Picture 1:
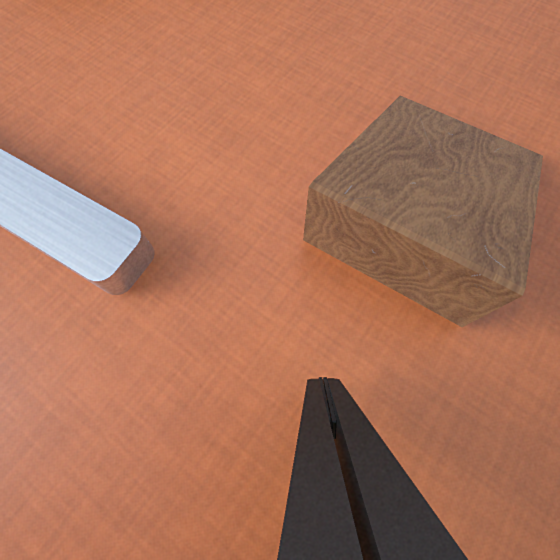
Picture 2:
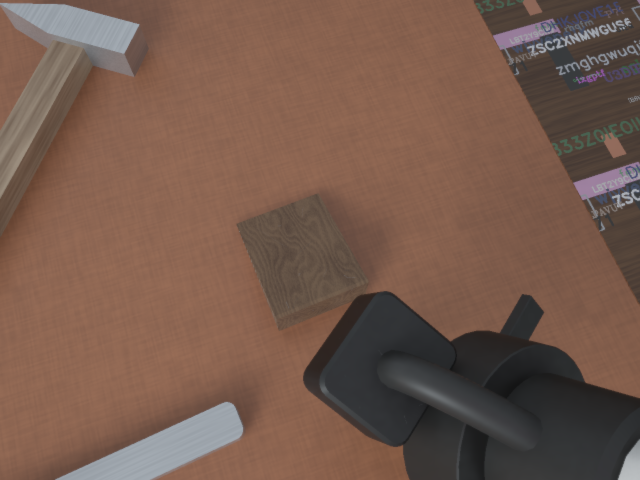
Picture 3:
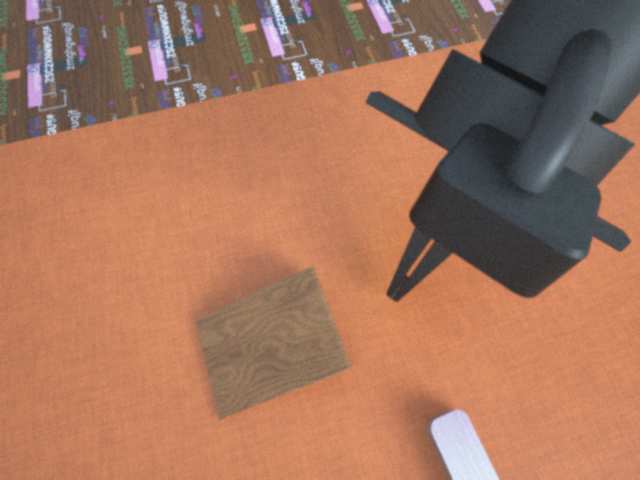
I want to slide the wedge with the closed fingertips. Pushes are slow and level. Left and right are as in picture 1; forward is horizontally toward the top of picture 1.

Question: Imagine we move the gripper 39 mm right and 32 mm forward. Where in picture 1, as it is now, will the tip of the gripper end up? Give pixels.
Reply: [454, 269]

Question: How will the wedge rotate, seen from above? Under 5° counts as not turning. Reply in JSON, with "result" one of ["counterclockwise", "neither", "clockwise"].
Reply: {"result": "counterclockwise"}

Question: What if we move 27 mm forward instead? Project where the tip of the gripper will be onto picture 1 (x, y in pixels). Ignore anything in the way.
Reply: [318, 286]

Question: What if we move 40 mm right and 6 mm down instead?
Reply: [468, 386]
